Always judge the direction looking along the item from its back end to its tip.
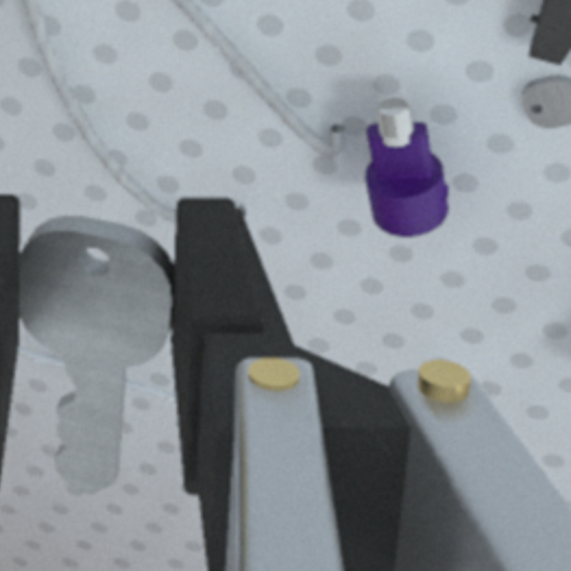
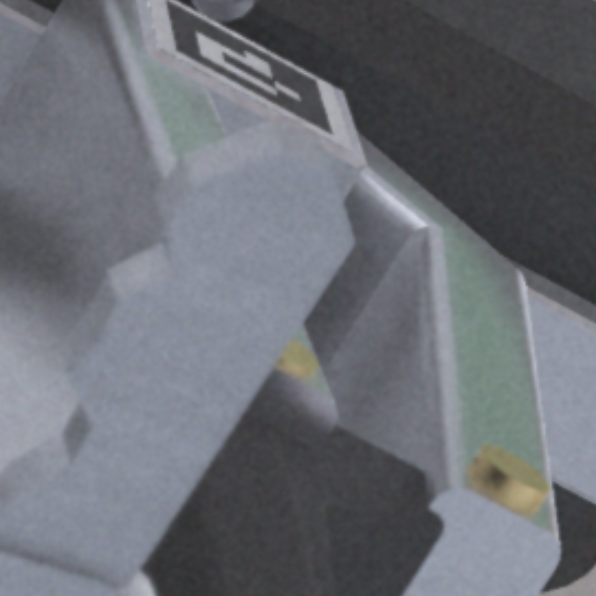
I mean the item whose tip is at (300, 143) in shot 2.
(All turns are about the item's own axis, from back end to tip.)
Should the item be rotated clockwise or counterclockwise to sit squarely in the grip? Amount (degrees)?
16° counterclockwise
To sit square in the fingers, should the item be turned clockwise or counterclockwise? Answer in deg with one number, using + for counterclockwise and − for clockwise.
16
